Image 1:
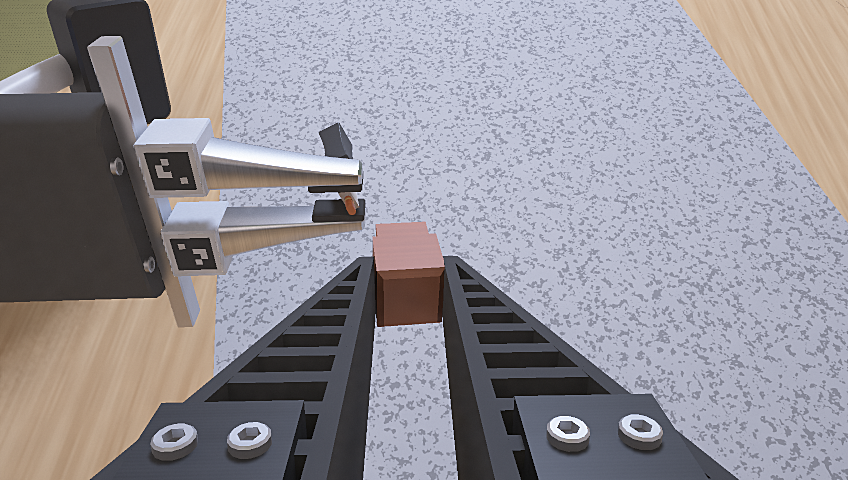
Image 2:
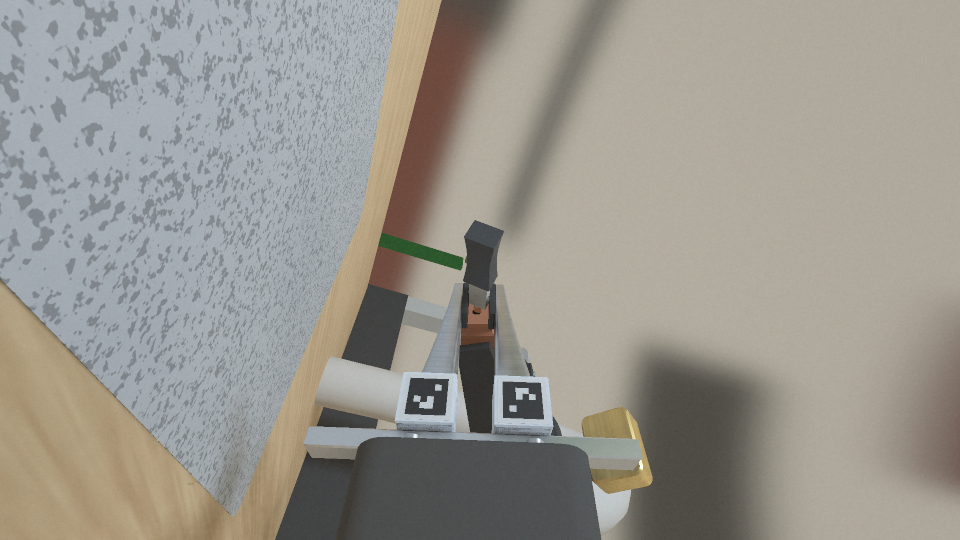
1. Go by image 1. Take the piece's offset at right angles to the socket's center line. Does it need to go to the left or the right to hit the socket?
right
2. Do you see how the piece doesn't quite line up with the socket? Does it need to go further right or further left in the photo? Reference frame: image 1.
It needs to go further right.
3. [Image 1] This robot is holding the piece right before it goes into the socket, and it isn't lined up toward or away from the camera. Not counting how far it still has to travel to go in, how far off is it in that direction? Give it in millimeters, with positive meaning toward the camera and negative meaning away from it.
+1.3 mm
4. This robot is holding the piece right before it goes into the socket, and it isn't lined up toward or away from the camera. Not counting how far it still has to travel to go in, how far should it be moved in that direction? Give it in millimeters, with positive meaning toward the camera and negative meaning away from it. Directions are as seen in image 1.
-1.3 mm
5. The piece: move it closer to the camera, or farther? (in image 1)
Farther
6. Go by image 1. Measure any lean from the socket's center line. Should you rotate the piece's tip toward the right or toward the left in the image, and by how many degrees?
Toward the left, 4°
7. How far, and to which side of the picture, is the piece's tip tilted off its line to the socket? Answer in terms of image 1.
4° to the right
